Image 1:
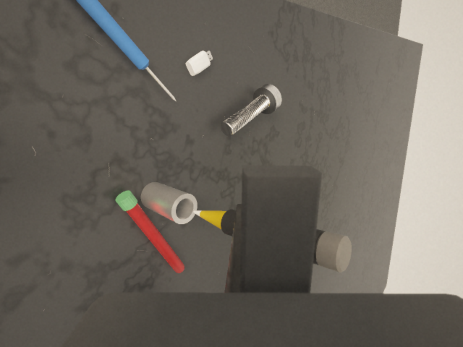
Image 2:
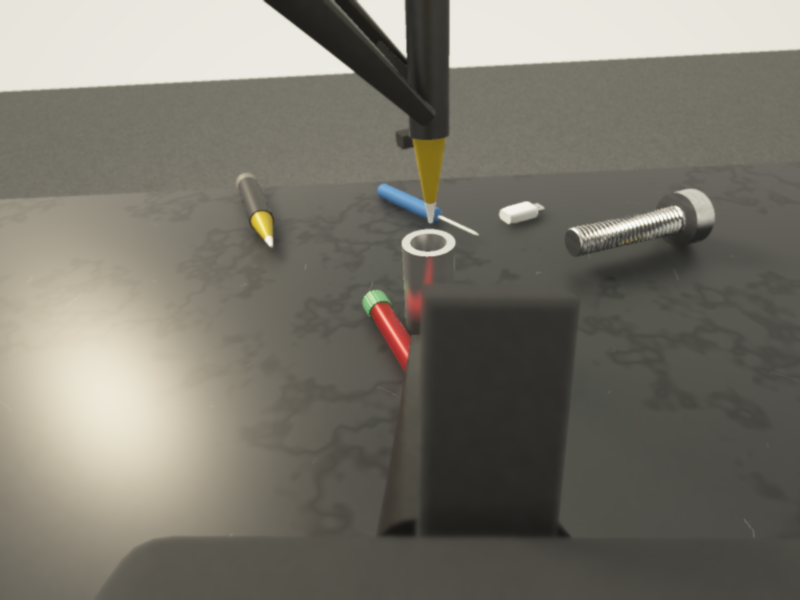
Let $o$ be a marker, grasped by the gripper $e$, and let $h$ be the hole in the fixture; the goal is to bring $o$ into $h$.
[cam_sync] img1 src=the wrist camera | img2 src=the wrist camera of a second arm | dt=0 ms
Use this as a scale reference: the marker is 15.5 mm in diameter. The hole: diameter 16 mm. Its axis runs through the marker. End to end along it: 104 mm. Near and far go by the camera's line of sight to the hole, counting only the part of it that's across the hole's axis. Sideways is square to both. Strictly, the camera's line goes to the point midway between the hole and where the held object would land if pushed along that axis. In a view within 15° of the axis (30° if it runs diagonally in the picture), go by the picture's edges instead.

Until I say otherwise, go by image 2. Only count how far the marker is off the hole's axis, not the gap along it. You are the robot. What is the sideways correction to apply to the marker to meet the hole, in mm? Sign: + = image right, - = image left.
-1.1 mm
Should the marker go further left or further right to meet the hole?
left
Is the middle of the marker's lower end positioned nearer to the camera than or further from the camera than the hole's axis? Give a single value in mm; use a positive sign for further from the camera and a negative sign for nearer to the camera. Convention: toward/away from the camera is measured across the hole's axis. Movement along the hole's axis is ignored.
0.2
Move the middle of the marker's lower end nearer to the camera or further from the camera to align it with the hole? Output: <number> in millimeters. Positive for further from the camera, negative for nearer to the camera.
-0.2
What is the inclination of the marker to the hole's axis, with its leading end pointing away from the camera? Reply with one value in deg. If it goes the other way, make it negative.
-6
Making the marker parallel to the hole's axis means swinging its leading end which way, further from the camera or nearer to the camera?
Further
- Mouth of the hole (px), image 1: (184, 208)
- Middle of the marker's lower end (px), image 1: (194, 211)
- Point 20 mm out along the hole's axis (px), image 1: (202, 216)
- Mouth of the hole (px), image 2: (428, 242)
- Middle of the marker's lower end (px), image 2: (430, 222)
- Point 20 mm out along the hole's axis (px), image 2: (427, 199)
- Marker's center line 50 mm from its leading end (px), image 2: (428, 95)
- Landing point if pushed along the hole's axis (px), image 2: (430, 242)
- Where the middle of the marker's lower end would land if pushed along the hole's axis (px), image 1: (186, 208)
